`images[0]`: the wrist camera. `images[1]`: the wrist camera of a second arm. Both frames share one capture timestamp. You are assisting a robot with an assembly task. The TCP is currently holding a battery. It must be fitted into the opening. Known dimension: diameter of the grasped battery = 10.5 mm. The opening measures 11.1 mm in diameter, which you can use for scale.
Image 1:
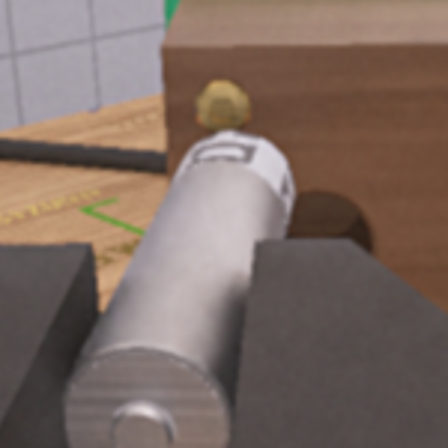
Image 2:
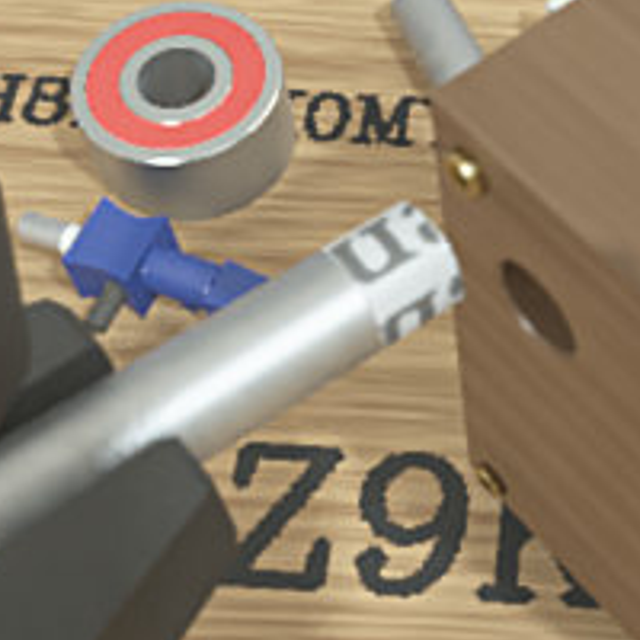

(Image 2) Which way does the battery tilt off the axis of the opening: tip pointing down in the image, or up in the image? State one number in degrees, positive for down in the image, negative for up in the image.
4
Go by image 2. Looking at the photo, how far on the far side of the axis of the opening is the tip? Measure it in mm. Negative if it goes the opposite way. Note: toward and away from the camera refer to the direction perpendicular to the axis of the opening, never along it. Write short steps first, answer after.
Image 2: tip at x=433, y=249, opening at x=534, y=309
Image 1: tip at x=236, y=187, opening at x=316, y=249
Let g be the gap along the axis, d the offset away from image 2's camera, and s the offset downward in image 2
s ≈ -10.1 mm
In image 2 it looks 4.0 mm out along the axis: 0.94 g + 0.33 d + 0.01 s = 4.0
In image 1 it looks -5.8 mm out along the axis: 0.36 g + 0.83 d + 0.43 s = -5.8
Solving: g = 5.9 mm, d = -4.3 mm
=> -4.3
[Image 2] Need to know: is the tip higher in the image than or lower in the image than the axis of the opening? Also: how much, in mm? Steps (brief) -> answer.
Tip at x=433, y=249, opening at x=534, y=309
Gap along the axis ≈ 5.9 mm
Pushed straight in, it lands at x=483, y=214
Its miss has a component of 107.3 px up in the image
Scale that way ≈ 10.62 px/mm
Offset = 107.3 / 10.62 = 10.1 mm
=> higher, 10.1 mm
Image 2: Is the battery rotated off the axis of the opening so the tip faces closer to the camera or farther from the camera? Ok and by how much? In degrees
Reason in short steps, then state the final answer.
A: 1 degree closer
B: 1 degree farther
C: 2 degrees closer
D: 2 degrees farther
If it were straight, the battery would be seen about 73° from end-on
It's seen about 75° from end-on
Its tail end leans 75 - 73 = 2° farther from the camera, so its tip points closer to the camera
=> C
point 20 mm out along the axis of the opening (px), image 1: x=319, y=337
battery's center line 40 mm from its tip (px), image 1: x=156, y=394
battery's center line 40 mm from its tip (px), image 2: x=29, y=498
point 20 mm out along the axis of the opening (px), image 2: x=368, y=436
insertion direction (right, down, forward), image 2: [0.74, -0.56, 0.37]
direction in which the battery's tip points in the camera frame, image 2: [0.79, -0.51, 0.34]
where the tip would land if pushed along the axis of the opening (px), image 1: x=239, y=167
